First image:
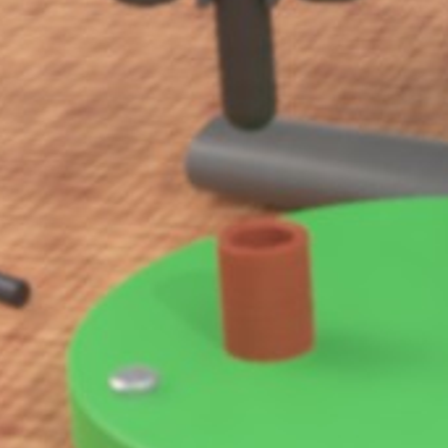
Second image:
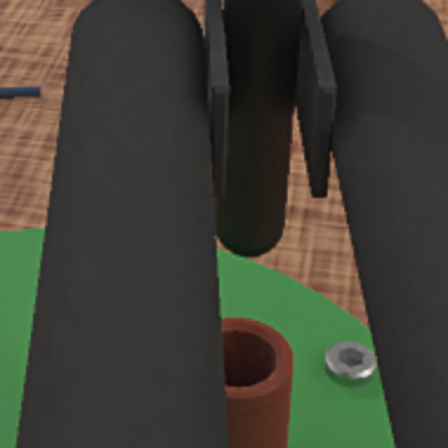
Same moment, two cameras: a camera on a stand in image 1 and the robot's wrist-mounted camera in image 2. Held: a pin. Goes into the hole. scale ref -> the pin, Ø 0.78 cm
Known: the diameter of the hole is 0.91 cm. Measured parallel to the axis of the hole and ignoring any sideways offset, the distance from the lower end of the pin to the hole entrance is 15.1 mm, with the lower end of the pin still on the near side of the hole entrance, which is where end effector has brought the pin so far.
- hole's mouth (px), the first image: (262, 234)
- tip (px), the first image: (251, 130)
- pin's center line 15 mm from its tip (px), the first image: (243, 24)
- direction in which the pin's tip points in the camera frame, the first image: [0.06, 0.95, 0.31]
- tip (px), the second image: (247, 249)
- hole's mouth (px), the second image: (237, 353)
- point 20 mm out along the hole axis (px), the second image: (244, 212)
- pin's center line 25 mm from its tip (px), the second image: (259, 49)
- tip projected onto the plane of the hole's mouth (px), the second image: (242, 353)
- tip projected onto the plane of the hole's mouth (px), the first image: (258, 234)
